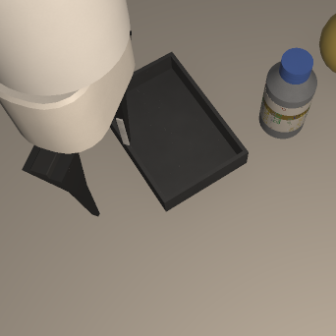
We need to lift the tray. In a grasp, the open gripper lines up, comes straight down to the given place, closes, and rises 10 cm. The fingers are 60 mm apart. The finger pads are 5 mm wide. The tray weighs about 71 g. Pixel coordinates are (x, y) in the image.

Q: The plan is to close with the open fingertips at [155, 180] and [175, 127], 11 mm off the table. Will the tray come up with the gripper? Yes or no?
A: No
